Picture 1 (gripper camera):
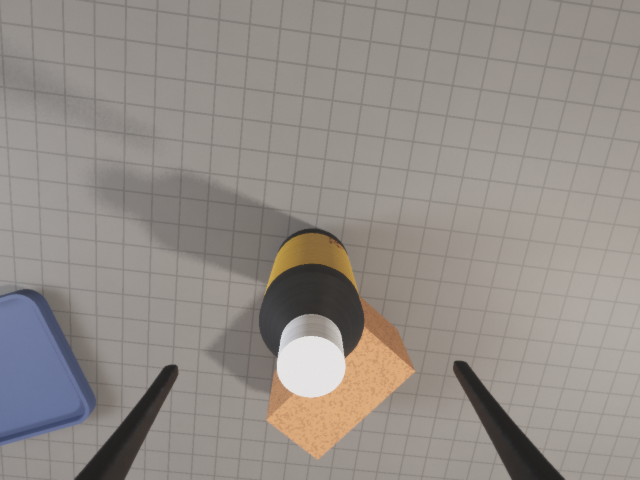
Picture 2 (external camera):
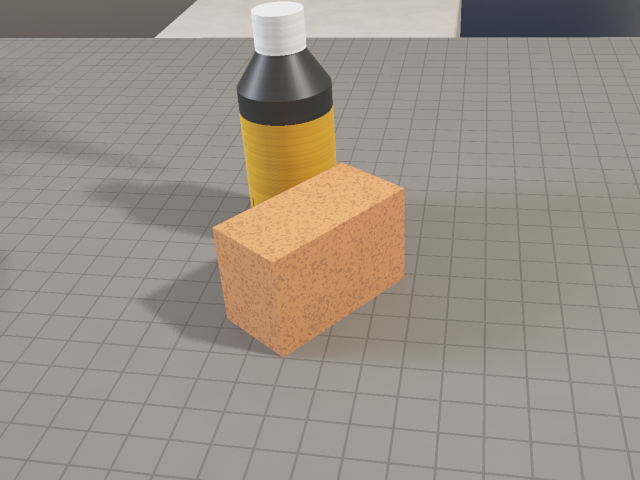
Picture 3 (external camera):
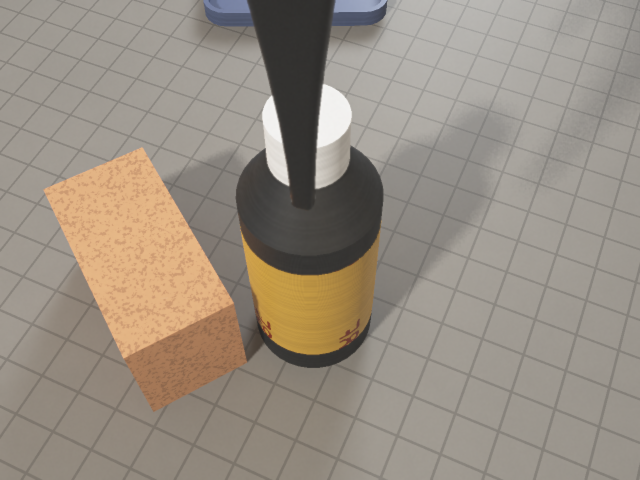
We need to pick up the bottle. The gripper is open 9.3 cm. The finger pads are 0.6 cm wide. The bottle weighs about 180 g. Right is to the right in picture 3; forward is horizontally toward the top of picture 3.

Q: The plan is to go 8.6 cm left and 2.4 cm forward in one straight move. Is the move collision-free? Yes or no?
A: Yes
